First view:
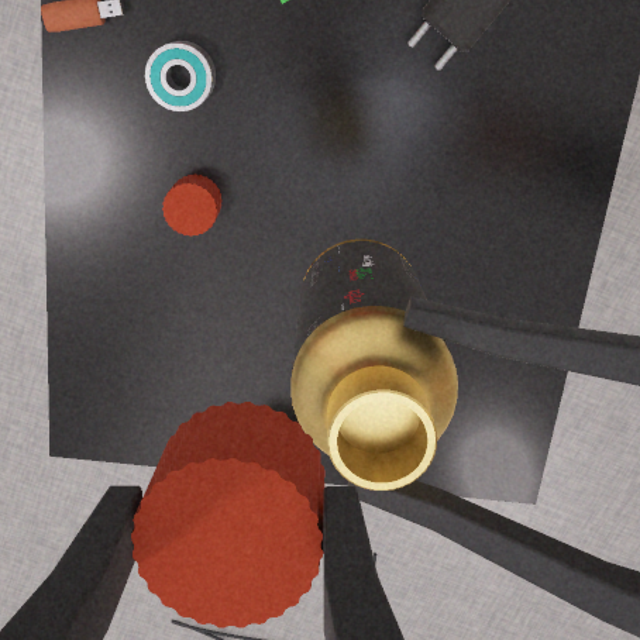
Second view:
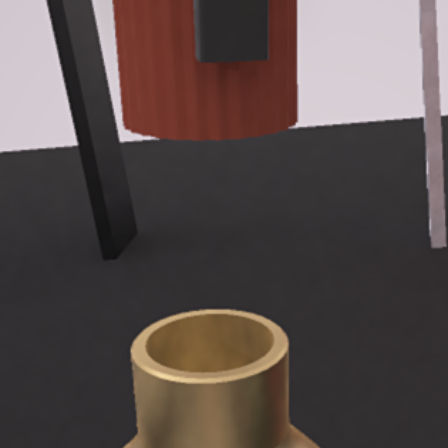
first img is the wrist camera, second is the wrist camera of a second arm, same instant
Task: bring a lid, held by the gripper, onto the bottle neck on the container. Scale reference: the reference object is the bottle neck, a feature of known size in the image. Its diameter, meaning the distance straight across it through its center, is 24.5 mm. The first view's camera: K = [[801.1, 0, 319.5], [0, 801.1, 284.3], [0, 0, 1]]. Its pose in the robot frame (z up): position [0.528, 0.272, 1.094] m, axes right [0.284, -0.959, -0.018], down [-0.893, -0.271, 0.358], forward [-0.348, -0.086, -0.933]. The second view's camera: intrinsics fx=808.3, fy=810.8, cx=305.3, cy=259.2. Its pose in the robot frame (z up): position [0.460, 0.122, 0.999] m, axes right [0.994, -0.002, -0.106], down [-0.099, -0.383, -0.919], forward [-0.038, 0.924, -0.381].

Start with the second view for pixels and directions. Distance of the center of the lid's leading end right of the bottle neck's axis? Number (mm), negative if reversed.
2

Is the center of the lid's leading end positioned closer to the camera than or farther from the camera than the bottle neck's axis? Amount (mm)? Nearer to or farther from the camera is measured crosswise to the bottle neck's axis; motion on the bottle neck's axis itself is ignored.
farther, 29 mm

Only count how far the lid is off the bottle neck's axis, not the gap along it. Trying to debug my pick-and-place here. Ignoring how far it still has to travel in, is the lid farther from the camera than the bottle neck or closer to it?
Farther

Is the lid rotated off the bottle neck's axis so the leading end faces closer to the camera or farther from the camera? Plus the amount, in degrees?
closer, 1°
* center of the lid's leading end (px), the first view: [242, 478]
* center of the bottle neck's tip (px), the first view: [382, 442]
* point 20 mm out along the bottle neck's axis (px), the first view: [389, 487]
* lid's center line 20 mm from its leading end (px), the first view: [228, 539]
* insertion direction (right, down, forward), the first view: [0.01, -0.26, 0.97]
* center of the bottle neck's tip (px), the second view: [210, 341]
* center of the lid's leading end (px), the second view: [211, 121]
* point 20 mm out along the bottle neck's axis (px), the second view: [204, 219]
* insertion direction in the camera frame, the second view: [0.00, 0.93, 0.36]
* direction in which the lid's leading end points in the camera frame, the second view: [0.00, 0.94, 0.35]
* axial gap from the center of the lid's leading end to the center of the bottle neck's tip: 29 mm
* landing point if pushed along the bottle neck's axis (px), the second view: [217, 271]
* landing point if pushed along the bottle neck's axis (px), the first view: [255, 414]
